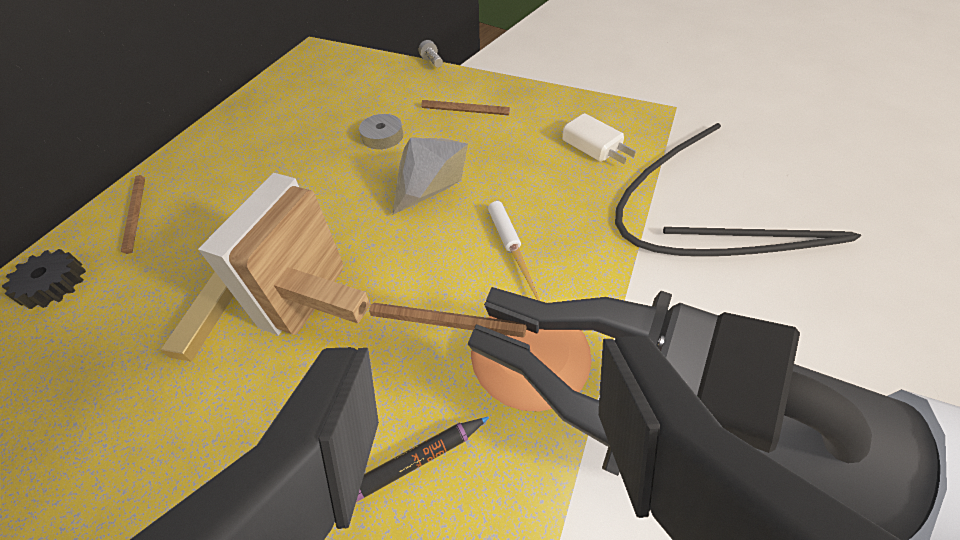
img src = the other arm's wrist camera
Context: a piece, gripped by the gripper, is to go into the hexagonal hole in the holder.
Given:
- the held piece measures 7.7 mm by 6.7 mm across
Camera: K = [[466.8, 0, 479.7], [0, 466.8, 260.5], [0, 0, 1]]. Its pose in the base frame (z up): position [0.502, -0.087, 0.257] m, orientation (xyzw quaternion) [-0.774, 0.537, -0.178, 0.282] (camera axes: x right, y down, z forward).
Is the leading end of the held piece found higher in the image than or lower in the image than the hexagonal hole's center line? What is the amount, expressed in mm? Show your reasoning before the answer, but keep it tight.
Tip at (372, 309), hexagonal hole at (362, 308)
Gap along the axis ≈ 5.8 mm
Pushed straight in, it lands at (363, 306)
Its miss has a component of 2.0 px up in the image
Scale that way ≈ 1.84 px/mm
Offset = 2.0 / 1.84 = 1.1 mm
So: higher, 1.1 mm
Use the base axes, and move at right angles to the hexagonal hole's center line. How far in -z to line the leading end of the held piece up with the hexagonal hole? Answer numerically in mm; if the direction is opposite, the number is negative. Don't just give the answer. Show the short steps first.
Move down in the image ≈ 1.1 mm, along [-0.89, 0.00, -0.45]
Move away from the camera ≈ -0.2 mm, along [0.45, 0.00, -0.89]
z: 1.1 × -0.45 + -0.2 × -0.89 = -0.3 mm
So: 0.3
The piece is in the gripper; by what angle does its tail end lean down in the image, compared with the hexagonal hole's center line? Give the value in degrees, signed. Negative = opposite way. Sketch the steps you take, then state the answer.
Tip at (372, 309)
50 mm back along its center line: (458, 321)
If it were straight, that would be at (455, 336)
The difference has a component of 15.7 px up in the image
At about 1.93 px/mm, that's 15.7 / 1.93 = 8.1 mm
Its tail end leans asin(8.1 / 50) = 9° that way, so its tip points down in the image
So: -9
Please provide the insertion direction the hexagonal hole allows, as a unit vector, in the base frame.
[0.00, 1.00, 0.00]
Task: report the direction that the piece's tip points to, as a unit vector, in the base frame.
[-0.13, 0.99, -0.10]
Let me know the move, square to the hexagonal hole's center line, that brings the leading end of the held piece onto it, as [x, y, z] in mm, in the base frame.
[-1.1, 0.0, -0.3]
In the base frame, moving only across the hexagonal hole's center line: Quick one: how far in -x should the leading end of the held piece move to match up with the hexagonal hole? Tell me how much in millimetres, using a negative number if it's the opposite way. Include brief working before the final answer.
Move down in the image ≈ 1.1 mm, along [-0.89, 0.00, -0.45]
Move away from the camera ≈ -0.2 mm, along [0.45, 0.00, -0.89]
x: 1.1 × -0.89 + -0.2 × 0.45 = -1.1 mm
So: 1.1
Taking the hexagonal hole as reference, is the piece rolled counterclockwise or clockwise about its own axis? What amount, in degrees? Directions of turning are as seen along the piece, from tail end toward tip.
Hard to tell from this view: probably between 10° clockwise and 23° counterclockwise. A closer look or another angle would help.
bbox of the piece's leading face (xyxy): [369, 302, 375, 315]
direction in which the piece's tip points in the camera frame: [-0.96, -0.10, 0.25]
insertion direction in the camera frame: [-0.93, -0.26, 0.25]
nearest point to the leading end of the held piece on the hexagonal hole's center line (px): (371, 311)
